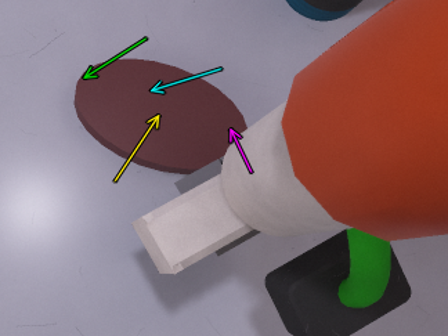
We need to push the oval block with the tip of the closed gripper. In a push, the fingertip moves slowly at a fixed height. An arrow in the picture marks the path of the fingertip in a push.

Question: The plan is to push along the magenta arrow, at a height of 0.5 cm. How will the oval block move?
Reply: It slides, and turns counterclockwise by about 15° (seen from above).

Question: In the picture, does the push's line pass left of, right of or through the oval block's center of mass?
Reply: Right of it

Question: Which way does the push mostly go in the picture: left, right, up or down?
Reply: up

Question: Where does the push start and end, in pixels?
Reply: From (251, 172) to (230, 129)
